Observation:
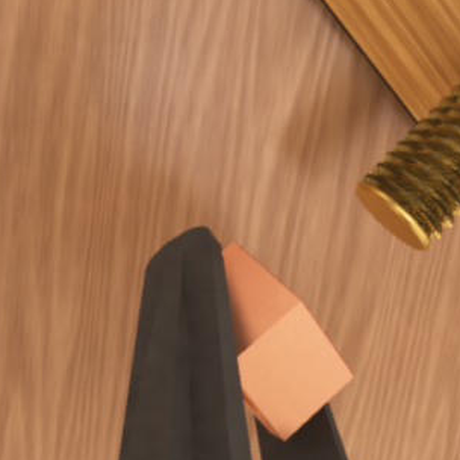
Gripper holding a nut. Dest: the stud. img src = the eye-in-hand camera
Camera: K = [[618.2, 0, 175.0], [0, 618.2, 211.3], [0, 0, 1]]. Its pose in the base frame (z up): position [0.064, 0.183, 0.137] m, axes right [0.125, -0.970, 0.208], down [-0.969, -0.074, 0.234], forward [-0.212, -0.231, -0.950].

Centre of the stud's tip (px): (388, 219)
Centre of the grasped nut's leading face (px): (285, 311)
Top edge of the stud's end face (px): (355, 188)
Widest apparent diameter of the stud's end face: 91 px
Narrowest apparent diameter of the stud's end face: 19 px
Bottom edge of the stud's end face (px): (422, 250)
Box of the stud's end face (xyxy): [354, 187, 423, 250]
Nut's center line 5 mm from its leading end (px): (261, 332)
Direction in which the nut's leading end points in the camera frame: [0.76, -0.62, 0.16]
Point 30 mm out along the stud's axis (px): (257, 346)
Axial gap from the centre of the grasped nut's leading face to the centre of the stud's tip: 22.6 mm
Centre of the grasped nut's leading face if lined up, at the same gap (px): (289, 315)
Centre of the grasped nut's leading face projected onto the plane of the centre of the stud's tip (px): (388, 210)
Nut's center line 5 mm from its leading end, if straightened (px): (262, 333)
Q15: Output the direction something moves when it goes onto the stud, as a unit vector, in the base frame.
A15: [0.77, -0.63, 0.00]
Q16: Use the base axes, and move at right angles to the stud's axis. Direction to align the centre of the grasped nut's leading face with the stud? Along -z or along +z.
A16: -z
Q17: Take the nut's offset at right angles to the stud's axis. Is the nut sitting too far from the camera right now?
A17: No
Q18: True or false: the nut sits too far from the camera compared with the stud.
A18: False
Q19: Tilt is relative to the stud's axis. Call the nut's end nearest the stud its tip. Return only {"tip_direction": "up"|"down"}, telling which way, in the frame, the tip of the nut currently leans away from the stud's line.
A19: {"tip_direction": "down"}
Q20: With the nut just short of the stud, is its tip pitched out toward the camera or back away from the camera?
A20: Back away from the camera
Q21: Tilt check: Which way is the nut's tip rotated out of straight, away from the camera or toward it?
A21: The tip is rotated 11° away from the camera.
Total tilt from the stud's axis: 12°
